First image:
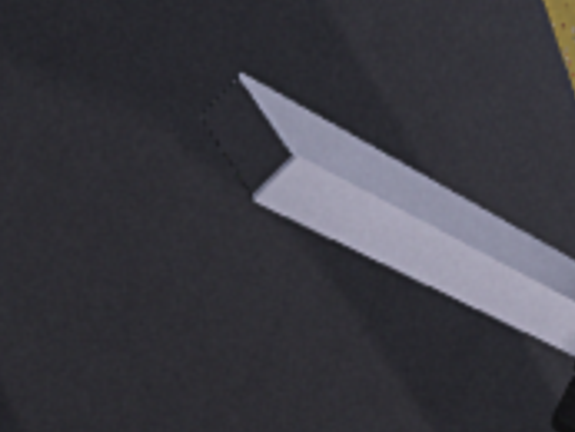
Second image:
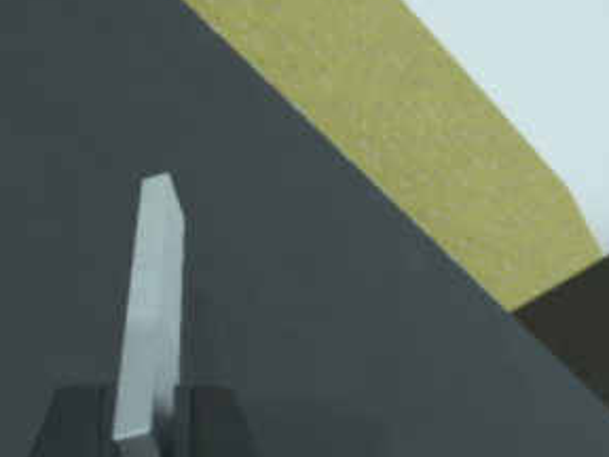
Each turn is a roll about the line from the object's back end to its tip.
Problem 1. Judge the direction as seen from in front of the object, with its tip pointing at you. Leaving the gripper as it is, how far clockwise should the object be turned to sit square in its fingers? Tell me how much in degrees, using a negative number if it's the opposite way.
-18.9
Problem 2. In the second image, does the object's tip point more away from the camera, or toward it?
away
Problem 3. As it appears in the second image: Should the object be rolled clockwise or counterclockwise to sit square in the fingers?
clockwise
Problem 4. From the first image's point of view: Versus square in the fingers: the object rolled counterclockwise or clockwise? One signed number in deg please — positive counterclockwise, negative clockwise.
-18.9
